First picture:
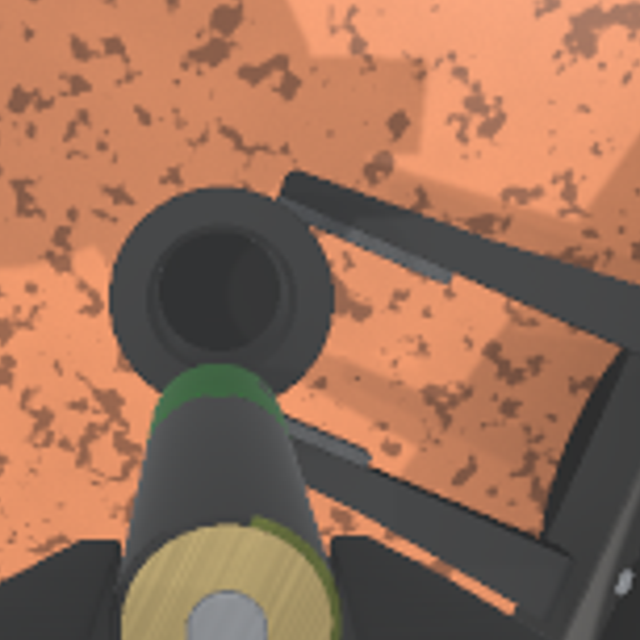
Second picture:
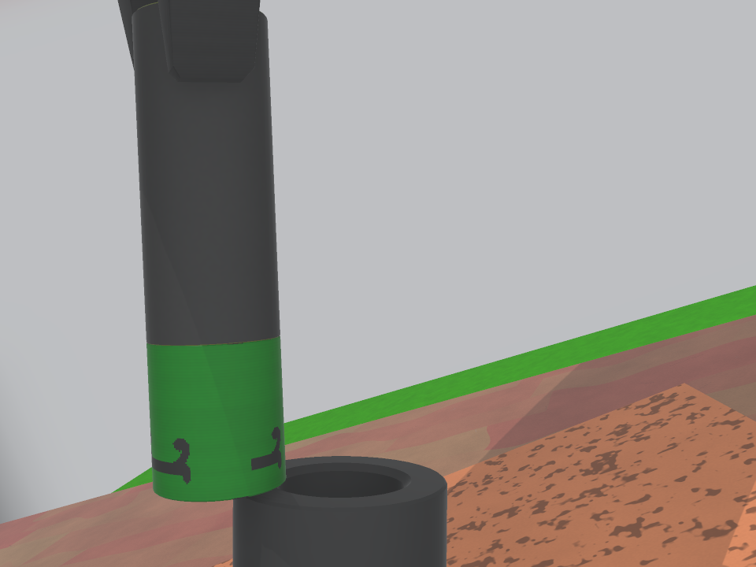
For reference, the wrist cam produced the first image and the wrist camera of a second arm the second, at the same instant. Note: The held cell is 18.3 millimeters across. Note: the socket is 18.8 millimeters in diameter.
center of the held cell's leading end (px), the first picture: [217, 427]
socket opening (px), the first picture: [222, 299]
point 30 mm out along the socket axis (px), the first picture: [227, 320]
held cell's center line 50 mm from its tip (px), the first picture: [223, 558]
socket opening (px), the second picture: [340, 478]
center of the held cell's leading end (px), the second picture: [220, 484]
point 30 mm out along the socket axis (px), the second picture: [342, 275]
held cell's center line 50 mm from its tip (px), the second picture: [205, 126]
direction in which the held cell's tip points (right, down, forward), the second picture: [0.04, 1.00, 0.03]
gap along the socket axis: 0.5 mm
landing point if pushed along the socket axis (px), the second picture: [220, 488]
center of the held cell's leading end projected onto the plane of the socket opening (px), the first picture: [217, 427]
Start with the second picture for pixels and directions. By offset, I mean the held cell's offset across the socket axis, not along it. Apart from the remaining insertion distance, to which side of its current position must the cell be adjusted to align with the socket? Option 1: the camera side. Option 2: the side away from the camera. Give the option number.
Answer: 2
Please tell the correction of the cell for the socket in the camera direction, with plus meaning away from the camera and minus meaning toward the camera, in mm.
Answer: +4.4 mm
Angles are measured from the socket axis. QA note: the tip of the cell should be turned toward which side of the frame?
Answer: Left
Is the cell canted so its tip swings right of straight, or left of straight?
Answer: Right
